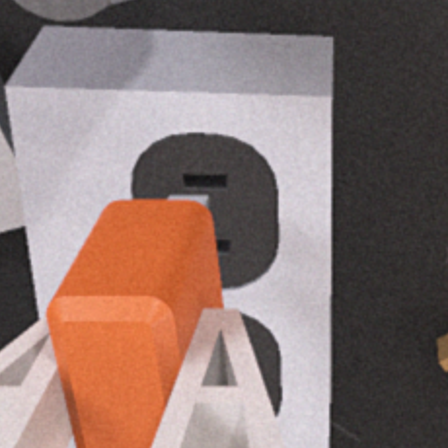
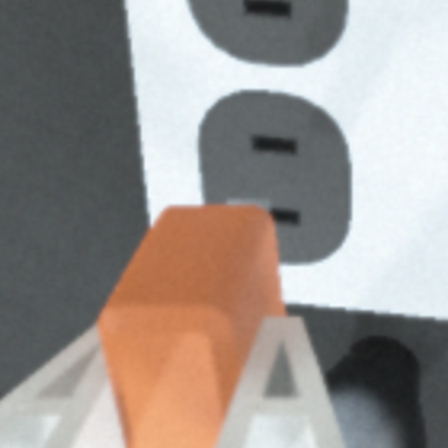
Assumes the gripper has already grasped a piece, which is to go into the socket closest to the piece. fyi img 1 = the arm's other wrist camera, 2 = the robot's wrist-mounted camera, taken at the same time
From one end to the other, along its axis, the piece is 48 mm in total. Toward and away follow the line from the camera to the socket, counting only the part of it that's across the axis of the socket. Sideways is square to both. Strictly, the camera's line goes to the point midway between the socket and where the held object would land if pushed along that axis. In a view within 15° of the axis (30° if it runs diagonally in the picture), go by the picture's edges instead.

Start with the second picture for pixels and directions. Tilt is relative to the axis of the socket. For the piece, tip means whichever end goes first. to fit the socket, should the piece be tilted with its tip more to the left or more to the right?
right

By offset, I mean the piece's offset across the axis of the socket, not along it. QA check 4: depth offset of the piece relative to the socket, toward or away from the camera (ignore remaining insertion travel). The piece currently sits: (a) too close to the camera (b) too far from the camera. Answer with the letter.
b

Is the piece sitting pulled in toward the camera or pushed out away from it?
Pushed out away from the camera, 3 mm.

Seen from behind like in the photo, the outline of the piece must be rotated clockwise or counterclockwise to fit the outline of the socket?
clockwise

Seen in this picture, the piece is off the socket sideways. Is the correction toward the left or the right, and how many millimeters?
Toward the left, 2 mm
